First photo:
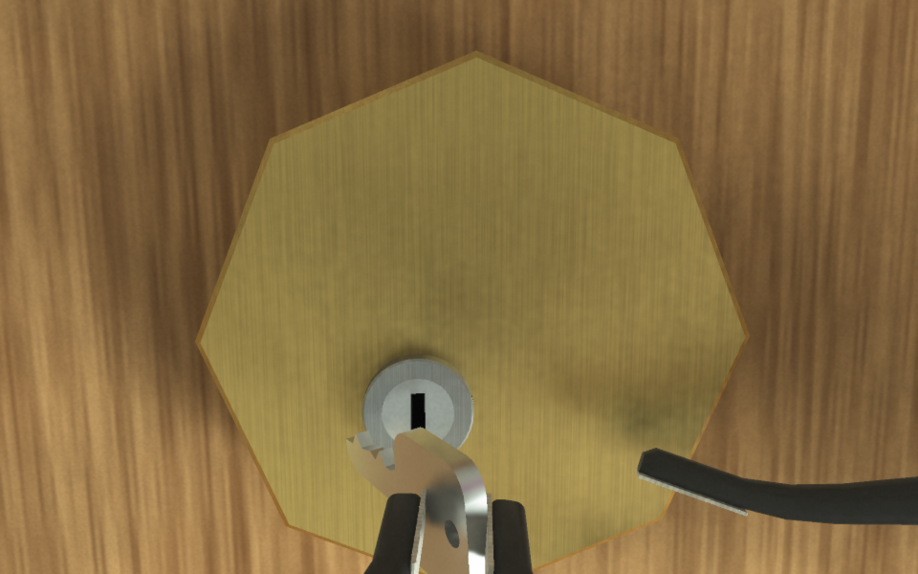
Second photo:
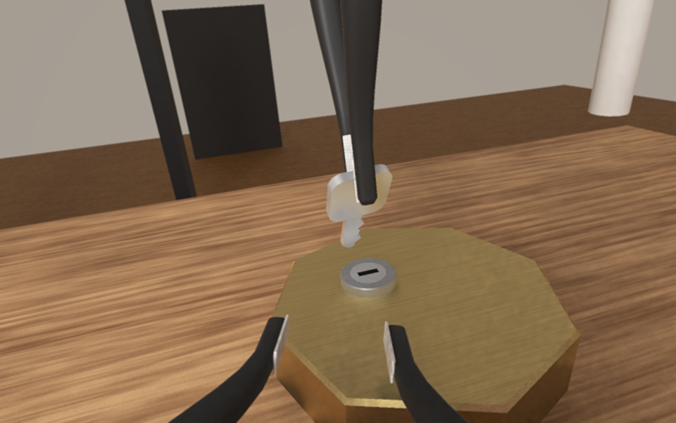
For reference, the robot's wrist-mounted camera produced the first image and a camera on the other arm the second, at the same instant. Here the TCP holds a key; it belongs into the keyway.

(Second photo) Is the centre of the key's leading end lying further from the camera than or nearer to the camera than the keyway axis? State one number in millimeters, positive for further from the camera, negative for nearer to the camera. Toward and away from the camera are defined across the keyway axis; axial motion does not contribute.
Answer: 10.2

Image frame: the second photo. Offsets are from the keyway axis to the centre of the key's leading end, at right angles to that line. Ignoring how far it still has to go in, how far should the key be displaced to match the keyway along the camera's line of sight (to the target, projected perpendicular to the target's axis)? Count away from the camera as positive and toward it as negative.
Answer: -10.2 mm

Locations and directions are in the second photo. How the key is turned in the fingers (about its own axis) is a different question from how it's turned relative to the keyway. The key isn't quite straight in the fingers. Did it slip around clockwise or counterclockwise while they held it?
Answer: It slipped around counterclockwise, 9 degrees.

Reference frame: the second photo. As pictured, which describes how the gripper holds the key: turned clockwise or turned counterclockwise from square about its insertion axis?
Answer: It's held turned counterclockwise from square.

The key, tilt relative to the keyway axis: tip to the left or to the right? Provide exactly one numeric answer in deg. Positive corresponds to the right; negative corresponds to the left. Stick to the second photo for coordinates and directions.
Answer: -8

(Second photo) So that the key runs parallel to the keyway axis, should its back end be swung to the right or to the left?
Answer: Left

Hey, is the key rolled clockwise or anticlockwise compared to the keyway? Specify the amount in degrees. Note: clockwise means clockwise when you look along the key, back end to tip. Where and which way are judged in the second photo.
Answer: Anticlockwise, 5 degrees

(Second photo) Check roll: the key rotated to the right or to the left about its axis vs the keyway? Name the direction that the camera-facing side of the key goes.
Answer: Right

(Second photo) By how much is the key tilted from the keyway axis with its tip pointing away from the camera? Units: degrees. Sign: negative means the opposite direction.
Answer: 28

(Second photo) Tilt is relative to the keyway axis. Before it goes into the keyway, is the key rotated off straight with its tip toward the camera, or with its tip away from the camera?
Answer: It's rotated with its tip away from the camera.
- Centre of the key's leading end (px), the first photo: [352, 442]
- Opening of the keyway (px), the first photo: [418, 413]
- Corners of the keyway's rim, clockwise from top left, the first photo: [410, 393], [425, 393], [425, 433], [411, 434]
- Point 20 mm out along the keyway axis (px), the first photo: [416, 453]
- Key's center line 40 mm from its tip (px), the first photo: [471, 536]
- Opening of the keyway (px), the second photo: [368, 272]
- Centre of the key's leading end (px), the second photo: [349, 244]
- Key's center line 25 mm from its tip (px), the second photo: [356, 205]
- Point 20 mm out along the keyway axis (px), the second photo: [366, 225]
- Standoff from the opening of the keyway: 6.5 mm
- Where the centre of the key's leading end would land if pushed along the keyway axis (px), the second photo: [350, 258]
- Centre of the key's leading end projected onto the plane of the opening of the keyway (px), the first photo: [356, 430]
